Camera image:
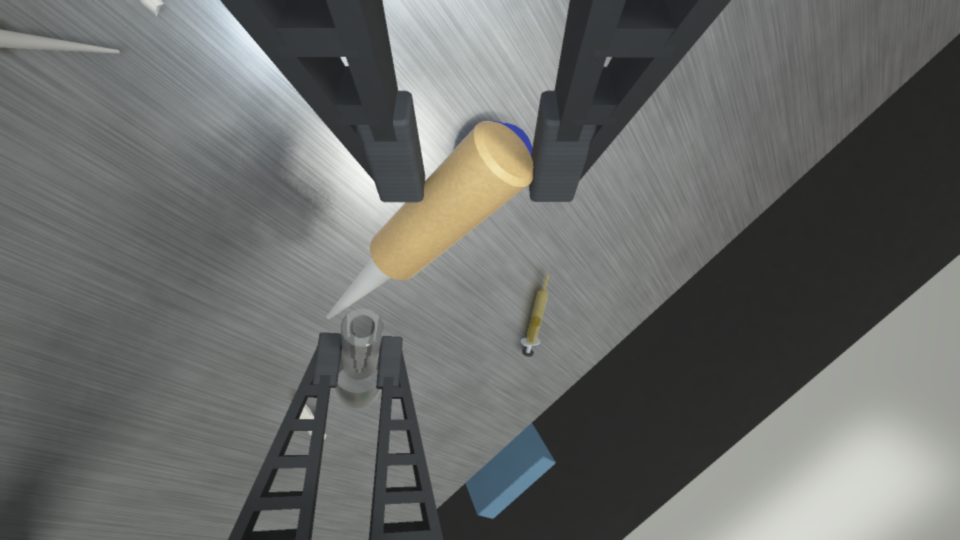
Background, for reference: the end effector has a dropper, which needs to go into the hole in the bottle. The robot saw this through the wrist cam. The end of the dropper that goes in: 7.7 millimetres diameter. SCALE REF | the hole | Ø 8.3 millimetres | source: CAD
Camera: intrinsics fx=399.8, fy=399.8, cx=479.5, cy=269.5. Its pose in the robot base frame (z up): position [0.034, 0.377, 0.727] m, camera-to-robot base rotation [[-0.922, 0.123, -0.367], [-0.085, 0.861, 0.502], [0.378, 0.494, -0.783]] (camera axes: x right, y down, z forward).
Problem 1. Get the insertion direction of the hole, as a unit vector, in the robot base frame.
[0.00, 0.85, -0.52]

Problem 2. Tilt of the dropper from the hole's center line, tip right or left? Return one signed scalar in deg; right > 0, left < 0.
-22

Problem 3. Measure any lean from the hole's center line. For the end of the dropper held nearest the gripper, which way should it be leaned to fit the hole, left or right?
left

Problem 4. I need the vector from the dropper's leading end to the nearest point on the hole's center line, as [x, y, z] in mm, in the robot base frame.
[-10.2, 1.1, 1.8]

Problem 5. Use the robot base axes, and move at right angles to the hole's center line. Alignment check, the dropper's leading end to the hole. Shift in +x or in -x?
-x
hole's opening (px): (362, 326)
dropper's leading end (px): (328, 316)
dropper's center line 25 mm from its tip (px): (361, 286)
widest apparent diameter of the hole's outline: 25 px
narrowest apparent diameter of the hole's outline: 23 px
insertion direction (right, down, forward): [-0.27, 0.47, 0.84]
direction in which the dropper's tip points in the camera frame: [-0.61, 0.41, 0.68]
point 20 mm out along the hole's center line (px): (364, 302)
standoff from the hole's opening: 8.0 mm
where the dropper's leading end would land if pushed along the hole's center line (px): (330, 325)
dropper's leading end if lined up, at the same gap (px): (363, 317)
